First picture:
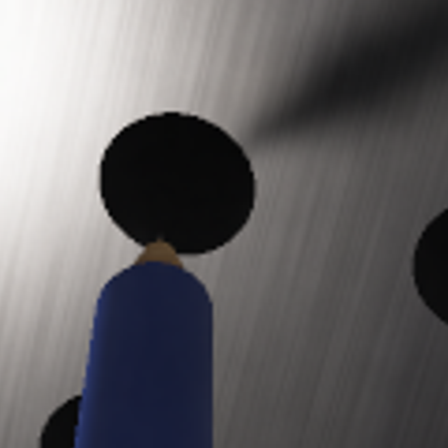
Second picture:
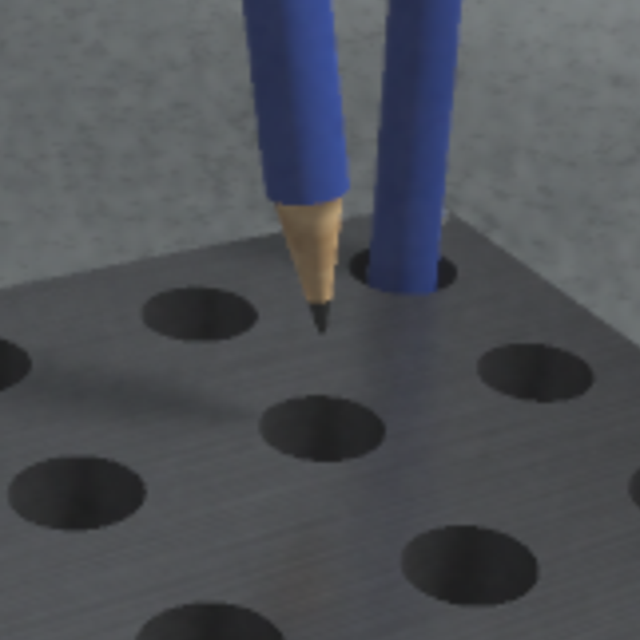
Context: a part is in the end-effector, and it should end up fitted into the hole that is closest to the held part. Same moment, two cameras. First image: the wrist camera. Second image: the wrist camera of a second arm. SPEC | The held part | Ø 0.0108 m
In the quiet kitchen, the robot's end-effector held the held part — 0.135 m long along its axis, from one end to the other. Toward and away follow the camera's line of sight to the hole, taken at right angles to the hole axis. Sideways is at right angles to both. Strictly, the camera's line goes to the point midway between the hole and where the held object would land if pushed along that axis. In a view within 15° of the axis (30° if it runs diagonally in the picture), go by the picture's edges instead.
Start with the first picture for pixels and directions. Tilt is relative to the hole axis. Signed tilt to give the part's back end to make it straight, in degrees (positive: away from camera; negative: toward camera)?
+6°
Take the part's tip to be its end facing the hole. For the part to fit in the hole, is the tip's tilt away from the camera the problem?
Yes
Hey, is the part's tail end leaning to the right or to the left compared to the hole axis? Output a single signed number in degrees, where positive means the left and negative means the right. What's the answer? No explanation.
-7
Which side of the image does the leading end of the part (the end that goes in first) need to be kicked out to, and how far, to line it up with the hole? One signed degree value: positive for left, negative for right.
-7°
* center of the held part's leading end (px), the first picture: (160, 238)
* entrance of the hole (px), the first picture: (177, 185)
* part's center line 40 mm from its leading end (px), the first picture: (147, 411)
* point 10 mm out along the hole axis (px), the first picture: (160, 222)
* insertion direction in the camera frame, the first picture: [-0.03, -0.40, 0.92]
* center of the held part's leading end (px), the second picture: (322, 331)
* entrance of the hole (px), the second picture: (322, 427)
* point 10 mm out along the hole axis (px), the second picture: (325, 363)
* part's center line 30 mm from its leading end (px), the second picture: (298, 113)
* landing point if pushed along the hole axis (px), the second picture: (316, 425)
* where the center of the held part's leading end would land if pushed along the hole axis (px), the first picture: (184, 184)
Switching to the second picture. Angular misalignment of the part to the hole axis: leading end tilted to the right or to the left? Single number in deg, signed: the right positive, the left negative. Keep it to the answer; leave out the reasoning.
9
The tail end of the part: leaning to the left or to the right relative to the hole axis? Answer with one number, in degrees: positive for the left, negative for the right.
9
